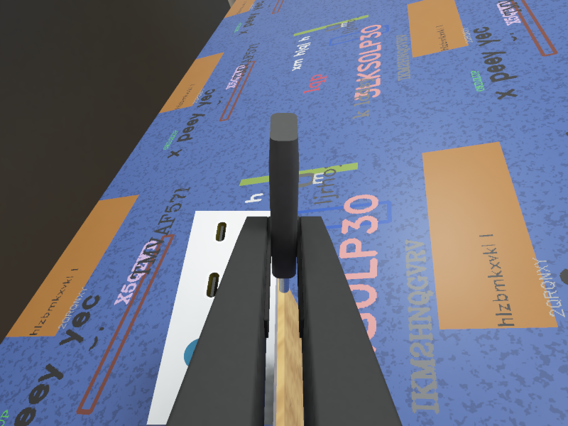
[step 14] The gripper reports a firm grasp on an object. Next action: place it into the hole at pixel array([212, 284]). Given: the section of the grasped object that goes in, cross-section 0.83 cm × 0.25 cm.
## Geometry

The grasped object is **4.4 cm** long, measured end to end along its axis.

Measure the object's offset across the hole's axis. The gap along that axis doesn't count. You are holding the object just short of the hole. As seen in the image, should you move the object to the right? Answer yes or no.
No
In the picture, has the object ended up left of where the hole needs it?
No
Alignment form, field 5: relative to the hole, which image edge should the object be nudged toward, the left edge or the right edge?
Left edge
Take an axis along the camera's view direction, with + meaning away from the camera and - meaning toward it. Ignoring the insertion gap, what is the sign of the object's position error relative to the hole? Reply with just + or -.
-
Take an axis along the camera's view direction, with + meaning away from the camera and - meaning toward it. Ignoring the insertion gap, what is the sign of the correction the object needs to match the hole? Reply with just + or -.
+
